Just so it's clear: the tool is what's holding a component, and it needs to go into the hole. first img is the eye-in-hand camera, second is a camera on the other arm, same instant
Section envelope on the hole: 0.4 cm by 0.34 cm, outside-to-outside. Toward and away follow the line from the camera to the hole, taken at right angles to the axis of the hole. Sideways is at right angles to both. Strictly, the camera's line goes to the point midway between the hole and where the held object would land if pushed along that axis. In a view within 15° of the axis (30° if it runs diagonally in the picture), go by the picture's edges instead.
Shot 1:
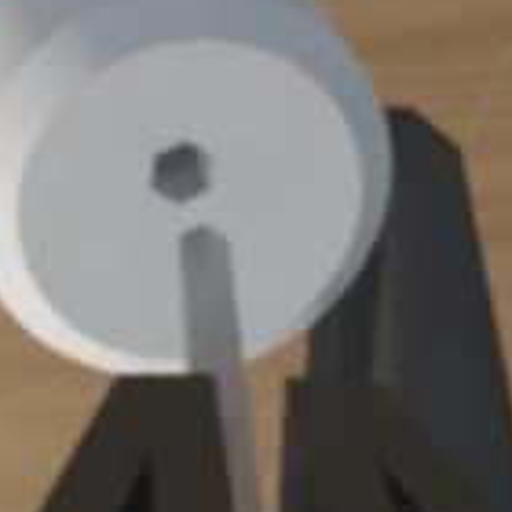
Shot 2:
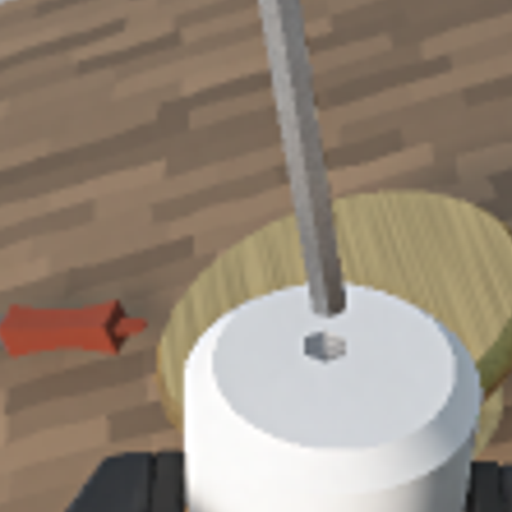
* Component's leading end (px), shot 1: (202, 248)
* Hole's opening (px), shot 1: (182, 172)
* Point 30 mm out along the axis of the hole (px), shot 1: (312, 458)
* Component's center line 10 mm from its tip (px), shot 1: (209, 321)
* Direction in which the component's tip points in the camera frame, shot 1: [0.00, -0.23, 0.97]
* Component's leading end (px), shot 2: (330, 308)
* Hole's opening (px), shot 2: (325, 346)
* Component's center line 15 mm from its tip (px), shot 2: (302, 141)
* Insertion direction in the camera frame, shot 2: [-0.01, 0.69, 0.72]
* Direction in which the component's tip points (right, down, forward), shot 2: [0.16, 0.75, 0.65]
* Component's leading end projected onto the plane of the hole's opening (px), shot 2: (327, 361)
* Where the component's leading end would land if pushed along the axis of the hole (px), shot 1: (182, 202)
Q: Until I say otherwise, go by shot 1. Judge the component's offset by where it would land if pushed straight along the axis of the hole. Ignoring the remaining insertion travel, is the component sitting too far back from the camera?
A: Yes.
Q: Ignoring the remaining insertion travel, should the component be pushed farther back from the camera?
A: No.
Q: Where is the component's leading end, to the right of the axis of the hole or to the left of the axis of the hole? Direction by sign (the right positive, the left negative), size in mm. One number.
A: -0.7
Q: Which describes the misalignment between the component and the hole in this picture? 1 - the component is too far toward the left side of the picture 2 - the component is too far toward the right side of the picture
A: 1
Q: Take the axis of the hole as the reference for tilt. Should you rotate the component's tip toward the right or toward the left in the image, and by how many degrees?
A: Toward the left, 7°
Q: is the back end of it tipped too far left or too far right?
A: left
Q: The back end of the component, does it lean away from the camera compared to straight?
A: No
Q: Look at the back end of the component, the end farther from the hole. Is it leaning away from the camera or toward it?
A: Toward it
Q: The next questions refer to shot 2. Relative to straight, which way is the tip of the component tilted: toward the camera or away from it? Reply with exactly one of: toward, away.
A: toward
